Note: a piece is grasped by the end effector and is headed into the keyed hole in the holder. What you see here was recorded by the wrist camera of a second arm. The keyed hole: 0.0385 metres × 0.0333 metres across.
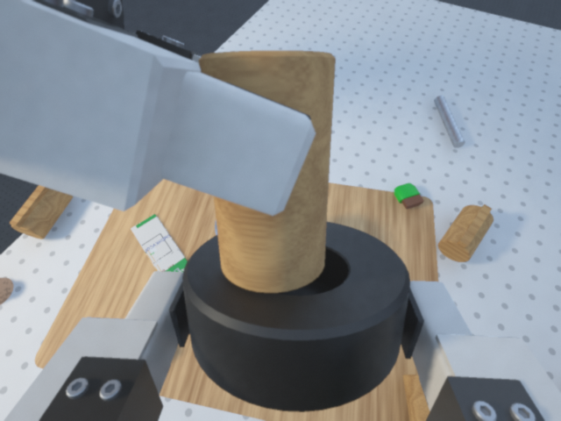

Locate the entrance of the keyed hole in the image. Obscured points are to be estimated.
[297, 264]
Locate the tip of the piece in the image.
[273, 261]
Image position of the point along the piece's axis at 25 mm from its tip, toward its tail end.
[271, 188]
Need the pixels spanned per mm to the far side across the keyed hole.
1.6
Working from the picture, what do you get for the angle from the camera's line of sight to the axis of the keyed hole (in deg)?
60
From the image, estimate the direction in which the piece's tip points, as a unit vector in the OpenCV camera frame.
[0.01, 0.91, 0.41]
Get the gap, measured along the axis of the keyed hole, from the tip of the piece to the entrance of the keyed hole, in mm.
1.3
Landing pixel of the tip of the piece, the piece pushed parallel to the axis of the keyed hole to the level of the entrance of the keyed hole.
[273, 265]
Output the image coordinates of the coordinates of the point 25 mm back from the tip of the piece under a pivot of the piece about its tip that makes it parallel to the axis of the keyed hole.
[271, 187]
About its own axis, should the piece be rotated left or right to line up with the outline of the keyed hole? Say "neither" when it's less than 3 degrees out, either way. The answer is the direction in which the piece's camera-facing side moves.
right
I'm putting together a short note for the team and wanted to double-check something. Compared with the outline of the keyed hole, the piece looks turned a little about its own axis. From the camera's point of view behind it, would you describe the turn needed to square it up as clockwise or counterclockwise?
Counterclockwise
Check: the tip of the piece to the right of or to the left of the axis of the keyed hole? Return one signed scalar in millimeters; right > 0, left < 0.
-7.8
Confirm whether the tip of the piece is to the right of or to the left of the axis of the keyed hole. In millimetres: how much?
7.8 mm left
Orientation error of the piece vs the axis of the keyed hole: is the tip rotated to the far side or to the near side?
far side
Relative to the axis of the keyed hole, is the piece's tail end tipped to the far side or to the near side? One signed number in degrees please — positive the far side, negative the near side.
-4
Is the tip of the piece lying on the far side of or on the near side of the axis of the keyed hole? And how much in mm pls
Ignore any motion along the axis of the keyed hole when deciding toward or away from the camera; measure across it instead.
0.7 mm to the near side
